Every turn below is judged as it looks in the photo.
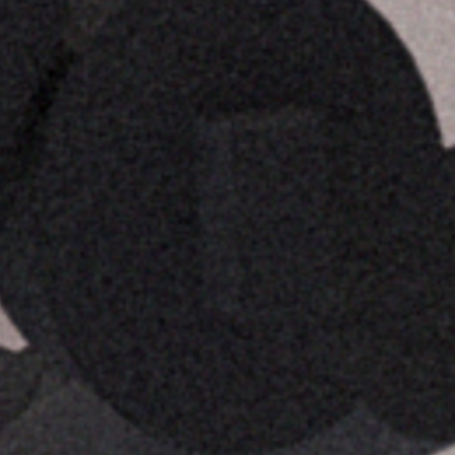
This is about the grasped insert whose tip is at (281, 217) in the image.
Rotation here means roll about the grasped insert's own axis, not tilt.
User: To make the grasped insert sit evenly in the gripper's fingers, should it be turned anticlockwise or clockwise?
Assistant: clockwise
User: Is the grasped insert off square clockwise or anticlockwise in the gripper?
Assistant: anticlockwise
